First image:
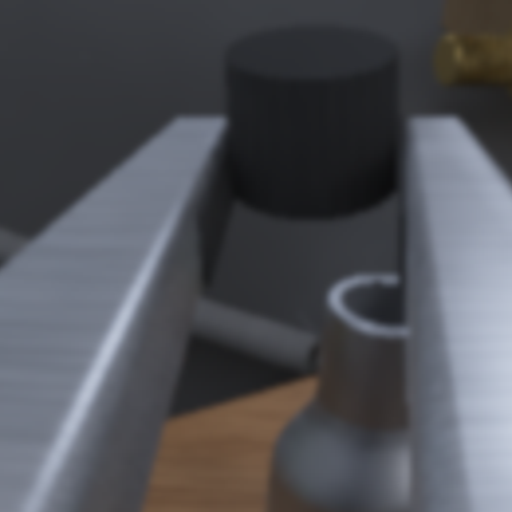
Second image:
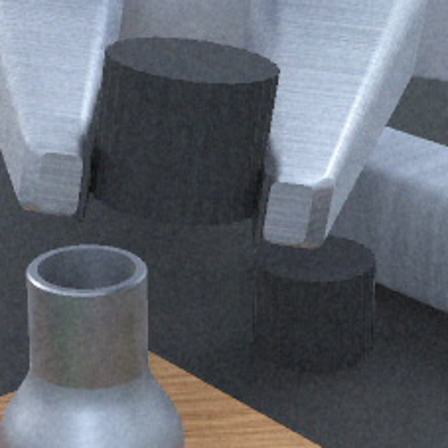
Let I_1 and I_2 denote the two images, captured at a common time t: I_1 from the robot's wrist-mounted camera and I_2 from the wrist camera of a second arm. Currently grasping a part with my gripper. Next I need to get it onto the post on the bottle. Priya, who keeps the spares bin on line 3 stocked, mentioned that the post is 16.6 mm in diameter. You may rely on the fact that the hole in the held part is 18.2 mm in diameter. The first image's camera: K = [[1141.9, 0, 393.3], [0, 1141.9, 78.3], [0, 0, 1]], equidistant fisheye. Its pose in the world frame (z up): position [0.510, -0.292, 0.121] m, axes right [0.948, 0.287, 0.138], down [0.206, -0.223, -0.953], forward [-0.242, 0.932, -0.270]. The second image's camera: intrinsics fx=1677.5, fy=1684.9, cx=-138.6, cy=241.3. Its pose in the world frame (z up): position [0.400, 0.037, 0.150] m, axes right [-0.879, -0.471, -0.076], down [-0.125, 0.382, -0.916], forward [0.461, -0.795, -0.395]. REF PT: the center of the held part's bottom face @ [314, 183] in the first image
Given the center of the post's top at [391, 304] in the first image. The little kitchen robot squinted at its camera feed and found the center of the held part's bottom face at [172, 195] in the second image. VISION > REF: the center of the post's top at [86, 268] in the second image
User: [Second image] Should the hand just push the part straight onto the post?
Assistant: No. Tilt the part's tail end 8° left and 3° towards the camera, pivoting on its leading end. Move the part 11.5 mm left and 6.5 mm away from the camera. Then push it straight on.
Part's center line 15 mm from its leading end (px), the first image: [311, 75]
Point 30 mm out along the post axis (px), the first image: [424, 85]
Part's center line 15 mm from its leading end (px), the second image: [188, 85]
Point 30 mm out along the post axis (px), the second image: [81, 59]
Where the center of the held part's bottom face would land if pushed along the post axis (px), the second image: [172, 287]
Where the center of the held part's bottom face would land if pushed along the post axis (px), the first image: [303, 273]
